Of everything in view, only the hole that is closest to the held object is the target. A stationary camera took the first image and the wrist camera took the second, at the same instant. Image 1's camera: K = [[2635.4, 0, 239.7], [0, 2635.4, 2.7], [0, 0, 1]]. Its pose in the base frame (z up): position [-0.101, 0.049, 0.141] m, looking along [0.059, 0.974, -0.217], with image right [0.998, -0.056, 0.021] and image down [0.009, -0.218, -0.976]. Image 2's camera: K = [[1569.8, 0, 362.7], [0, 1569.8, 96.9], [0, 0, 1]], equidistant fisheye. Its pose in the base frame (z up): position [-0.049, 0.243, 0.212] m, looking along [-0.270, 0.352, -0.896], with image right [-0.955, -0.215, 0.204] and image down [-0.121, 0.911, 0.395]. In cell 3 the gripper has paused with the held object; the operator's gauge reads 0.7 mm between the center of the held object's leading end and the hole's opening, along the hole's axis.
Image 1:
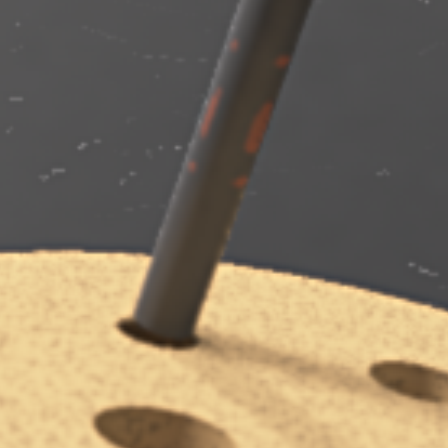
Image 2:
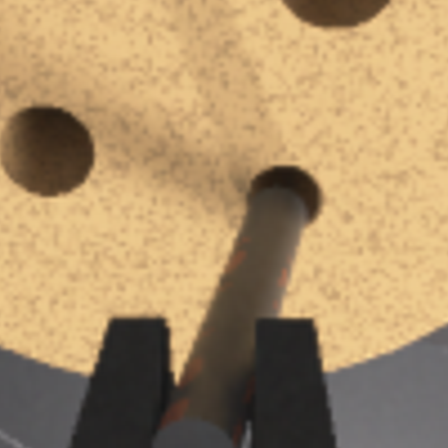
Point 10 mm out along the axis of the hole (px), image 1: x=177, y=247
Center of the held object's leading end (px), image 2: x=277, y=215
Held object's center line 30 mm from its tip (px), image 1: x=248, y=79
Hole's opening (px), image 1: x=158, y=333
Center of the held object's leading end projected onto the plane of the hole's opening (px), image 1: x=162, y=327
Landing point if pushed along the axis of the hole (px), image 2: x=277, y=212
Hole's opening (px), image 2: x=285, y=198
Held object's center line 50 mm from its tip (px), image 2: x=221, y=378
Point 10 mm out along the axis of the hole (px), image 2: x=282, y=234
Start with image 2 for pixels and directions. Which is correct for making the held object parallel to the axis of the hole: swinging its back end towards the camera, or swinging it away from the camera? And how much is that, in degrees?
Away, 7.7°
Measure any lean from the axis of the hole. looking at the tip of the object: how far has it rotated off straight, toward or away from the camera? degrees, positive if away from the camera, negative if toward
+7.7°
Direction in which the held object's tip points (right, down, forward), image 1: [-0.31, 0.90, 0.31]
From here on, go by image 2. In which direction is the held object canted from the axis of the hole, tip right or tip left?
Right
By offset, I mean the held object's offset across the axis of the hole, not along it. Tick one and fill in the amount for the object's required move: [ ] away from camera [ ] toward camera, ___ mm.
Toward camera, 2.0 mm
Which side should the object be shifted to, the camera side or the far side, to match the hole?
The camera side, 2.0 mm.
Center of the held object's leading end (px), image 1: x=163, y=321
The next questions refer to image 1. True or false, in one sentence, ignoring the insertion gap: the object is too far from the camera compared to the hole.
True, it is too far from the camera.
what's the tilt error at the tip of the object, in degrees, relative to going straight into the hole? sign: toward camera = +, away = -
-6.4°
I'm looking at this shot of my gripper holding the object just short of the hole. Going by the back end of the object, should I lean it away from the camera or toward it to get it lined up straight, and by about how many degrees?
Away from the camera, 6.4°
